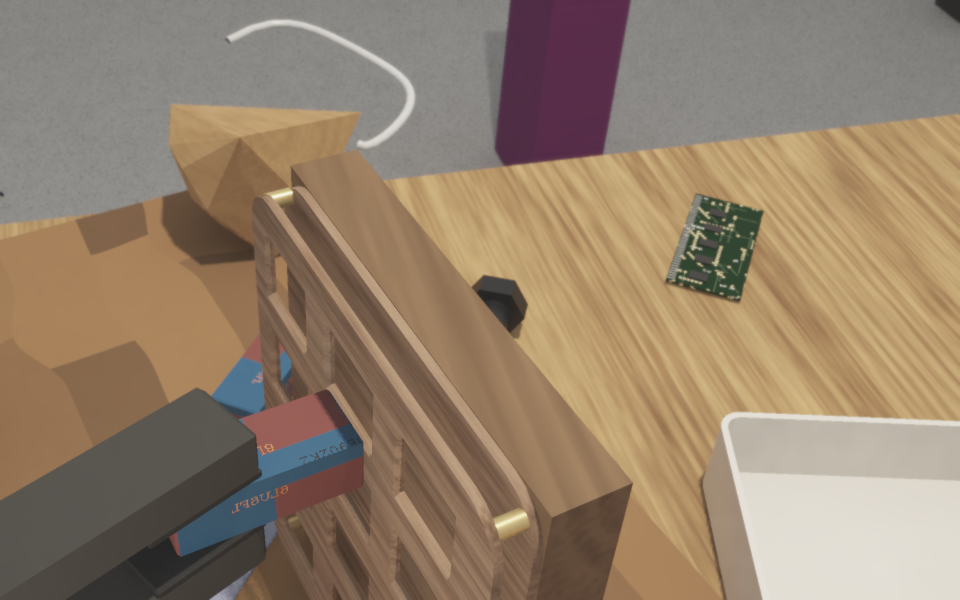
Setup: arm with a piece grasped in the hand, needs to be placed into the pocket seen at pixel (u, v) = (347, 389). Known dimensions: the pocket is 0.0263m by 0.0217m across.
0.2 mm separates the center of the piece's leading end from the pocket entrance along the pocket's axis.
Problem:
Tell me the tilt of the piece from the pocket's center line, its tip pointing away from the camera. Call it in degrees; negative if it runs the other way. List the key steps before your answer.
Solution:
If it were straight, the piece would be seen about 74° from end-on
It's seen about 74° from end-on
Its rear end leans 74 - 74 = 0°
Final answer: 0
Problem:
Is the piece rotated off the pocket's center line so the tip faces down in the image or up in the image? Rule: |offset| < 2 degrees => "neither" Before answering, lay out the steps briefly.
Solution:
Tip at (346, 436)
20 mm back along its center line: (274, 462)
If it were straight, that would be at (274, 462)
The difference has a component of 0.5 px down in the image
At about 3.96 px/mm, that's 0.5 / 3.96 = 0.1 mm
Its rear end leans asin(0.1 / 20) = 0° that way
Final answer: neither
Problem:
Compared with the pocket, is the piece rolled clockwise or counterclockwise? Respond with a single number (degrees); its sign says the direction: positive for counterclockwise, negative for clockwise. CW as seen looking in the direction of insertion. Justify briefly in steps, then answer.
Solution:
Across its tip, its midline runs from (330, 412) to (363, 462)
Matched to the pocket, that would run from (330, 411) to (363, 462)
So it's rolled about 1° counterclockwise
Final answer: 1
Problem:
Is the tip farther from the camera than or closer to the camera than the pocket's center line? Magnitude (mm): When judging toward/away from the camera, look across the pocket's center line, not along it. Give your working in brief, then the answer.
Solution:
Tip at (346, 436), pocket at (347, 389)
Gap along the axis ≈ 0.2 mm
Pushed straight in, it lands at (347, 436)
Its miss has a component of 14.7 px farther from the camera
Scale that way ≈ 1.13 px/mm
Offset = 14.7 / 1.13 = 13.0 mm
Final answer: 13.0 mm farther
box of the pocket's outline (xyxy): [325, 325, 370, 454]
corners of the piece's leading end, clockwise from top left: (330, 391), (363, 442), (363, 482), (331, 431)
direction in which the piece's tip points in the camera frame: [0.86, -0.28, 0.42]
